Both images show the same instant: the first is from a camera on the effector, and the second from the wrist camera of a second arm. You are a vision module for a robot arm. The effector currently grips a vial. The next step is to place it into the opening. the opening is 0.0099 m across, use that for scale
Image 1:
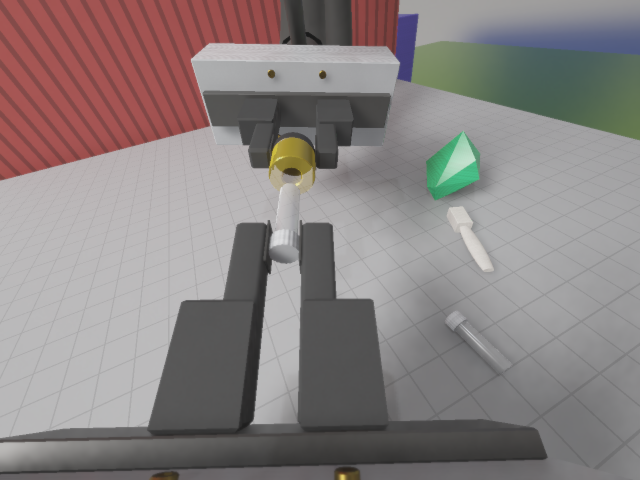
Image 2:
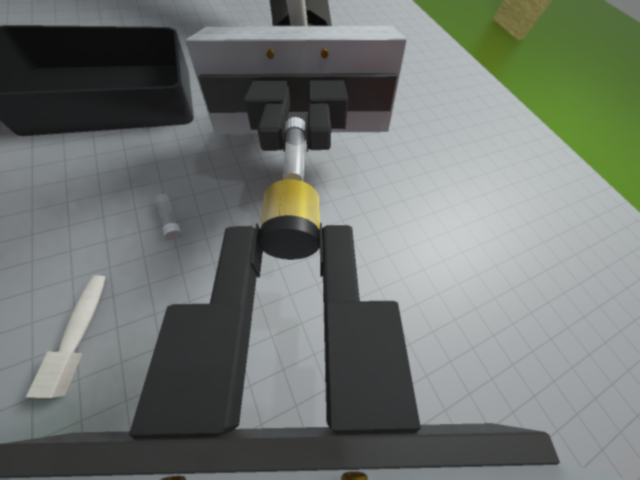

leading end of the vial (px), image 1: x=290, y=190
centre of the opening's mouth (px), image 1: x=292, y=177
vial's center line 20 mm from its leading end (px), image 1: x=287, y=220
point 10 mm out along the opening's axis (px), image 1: x=290, y=189
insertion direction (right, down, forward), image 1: [-0.02, -0.75, 0.66]
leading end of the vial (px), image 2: x=293, y=179
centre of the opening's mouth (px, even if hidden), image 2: x=291, y=198
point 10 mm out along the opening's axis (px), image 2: x=292, y=181
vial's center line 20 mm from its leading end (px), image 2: x=294, y=150
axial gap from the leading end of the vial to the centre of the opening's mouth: 11.0 mm
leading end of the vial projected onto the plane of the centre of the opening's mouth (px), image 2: x=292, y=198
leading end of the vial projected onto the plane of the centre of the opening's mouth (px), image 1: x=291, y=177
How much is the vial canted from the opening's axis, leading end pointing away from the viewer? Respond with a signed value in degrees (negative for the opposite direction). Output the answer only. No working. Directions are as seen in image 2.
0.0
